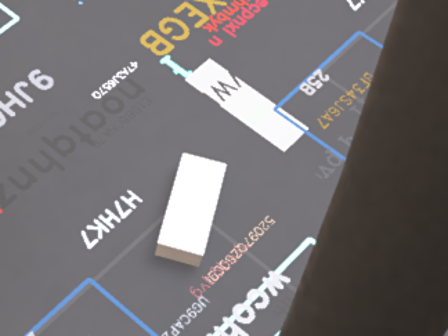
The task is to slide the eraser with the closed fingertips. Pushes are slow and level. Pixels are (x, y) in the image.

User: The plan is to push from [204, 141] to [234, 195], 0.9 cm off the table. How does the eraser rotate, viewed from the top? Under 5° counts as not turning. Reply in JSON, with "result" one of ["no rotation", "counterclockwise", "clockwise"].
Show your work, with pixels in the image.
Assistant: In the image, it goes mostly down.
The center of mass is at [191, 208].
The push's line passes right of the center of mass.
Pushing down, right of the center of mass, turns it clockwise.
Answer: {"result": "clockwise"}
